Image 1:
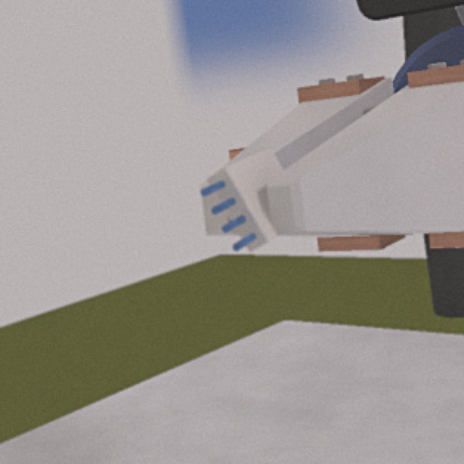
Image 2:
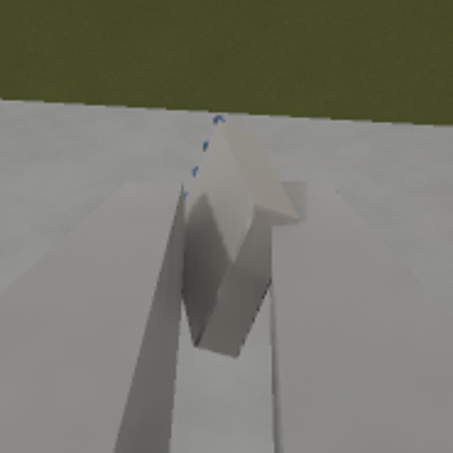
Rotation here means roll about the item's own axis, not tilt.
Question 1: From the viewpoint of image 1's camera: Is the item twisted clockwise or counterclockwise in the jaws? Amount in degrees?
23° counterclockwise

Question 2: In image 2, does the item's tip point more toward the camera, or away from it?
Away

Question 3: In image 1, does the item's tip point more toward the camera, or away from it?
Toward

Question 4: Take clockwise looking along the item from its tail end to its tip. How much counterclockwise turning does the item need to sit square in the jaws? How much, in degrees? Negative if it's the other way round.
23
